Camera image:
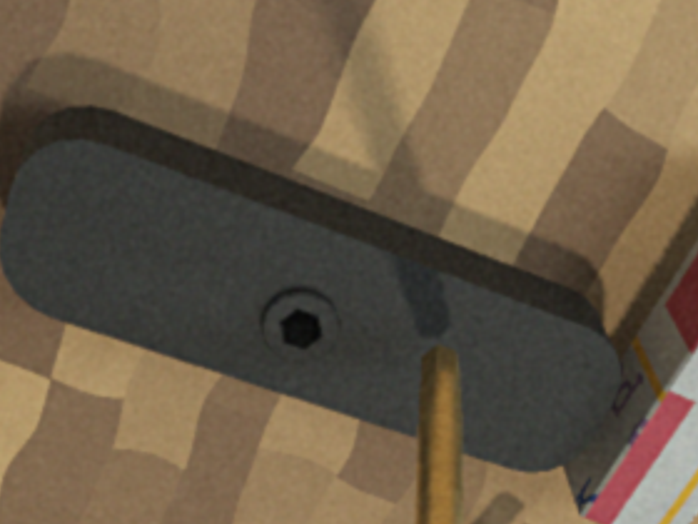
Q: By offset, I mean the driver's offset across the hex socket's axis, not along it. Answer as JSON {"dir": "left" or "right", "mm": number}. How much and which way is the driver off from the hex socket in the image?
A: {"dir": "right", "mm": 20.0}
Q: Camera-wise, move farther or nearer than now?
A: Nearer
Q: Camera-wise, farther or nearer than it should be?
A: Farther
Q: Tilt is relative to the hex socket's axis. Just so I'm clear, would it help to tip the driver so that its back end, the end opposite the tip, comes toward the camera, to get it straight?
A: No
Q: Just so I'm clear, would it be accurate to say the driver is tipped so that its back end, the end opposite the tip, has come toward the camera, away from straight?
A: Yes
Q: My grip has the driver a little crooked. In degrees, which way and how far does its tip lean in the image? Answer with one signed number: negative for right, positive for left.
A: -6°
